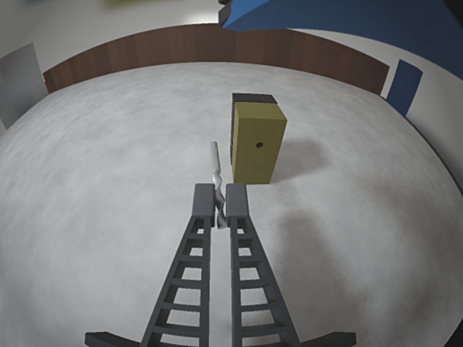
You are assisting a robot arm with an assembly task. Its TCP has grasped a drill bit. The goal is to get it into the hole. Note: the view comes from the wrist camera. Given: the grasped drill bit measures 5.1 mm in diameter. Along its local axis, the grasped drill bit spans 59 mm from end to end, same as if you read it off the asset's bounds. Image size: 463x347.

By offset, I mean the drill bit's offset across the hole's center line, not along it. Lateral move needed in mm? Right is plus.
32.1 mm

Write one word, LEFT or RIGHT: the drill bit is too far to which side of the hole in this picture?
LEFT

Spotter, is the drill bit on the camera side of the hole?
Yes

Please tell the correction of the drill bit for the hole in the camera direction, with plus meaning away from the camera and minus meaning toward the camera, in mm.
+16.2 mm

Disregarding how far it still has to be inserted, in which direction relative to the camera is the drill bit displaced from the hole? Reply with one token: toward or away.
toward

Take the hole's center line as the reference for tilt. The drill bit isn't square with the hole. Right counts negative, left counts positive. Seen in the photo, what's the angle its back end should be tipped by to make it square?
4°
